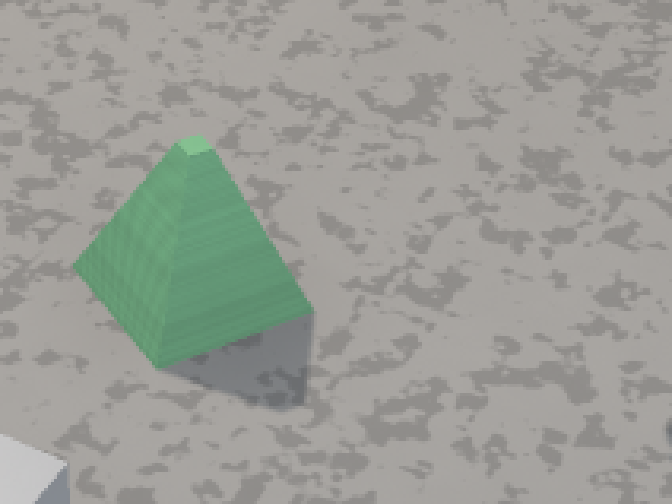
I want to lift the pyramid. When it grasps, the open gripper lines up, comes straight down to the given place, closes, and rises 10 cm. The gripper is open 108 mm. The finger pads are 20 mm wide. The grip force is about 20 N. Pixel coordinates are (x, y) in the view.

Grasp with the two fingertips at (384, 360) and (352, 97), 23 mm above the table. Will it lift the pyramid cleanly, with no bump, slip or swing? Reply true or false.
false
